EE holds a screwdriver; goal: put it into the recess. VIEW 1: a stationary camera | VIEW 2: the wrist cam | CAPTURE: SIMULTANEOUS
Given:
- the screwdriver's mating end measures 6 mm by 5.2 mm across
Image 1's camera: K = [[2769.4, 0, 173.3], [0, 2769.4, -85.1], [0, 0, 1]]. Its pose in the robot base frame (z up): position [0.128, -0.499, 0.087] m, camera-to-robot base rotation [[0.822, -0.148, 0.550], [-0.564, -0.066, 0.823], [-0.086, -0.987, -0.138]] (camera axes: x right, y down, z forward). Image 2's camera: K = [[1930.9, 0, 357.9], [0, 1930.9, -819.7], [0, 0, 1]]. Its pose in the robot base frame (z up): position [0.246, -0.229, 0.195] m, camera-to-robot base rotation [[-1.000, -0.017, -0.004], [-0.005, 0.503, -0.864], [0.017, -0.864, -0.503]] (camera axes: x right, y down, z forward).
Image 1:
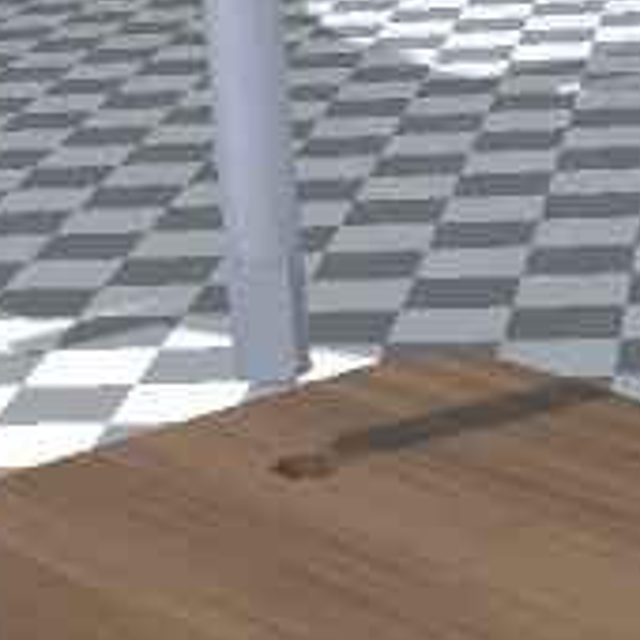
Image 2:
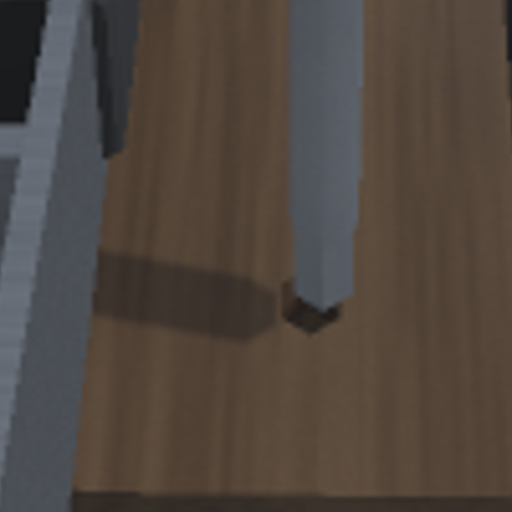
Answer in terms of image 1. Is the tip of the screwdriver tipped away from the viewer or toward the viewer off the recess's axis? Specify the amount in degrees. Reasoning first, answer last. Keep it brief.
If it were straight, the screwdriver would be seen about 73° from end-on
It's seen about 73° from end-on
Its top leans 73 - 73 = 0°
Answer: 0 degrees

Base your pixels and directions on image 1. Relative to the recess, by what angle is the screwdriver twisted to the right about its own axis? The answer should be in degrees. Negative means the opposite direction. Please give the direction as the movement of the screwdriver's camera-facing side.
0

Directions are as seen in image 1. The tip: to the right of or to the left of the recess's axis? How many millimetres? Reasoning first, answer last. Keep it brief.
Tip at x=273, y=376, recess at x=309, y=465
Gap along the axis ≈ 7.0 mm
Pushed straight in, it lands at x=281, y=463
Its miss has a component of 28.2 px to the left
Scale that way ≈ 12.97 px/mm
Offset = 28.2 / 12.97 = 2.2 mm
Answer: left, 2.2 mm
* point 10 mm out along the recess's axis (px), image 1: x=299, y=340
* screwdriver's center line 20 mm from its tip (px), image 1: x=252, y=122
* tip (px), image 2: x=323, y=279
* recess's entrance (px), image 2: x=311, y=300
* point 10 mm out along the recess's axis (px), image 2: x=311, y=237
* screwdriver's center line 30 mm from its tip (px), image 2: x=326, y=69
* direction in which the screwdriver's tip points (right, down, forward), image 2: [-0.02, 0.86, 0.50]
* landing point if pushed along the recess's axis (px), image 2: x=323, y=323
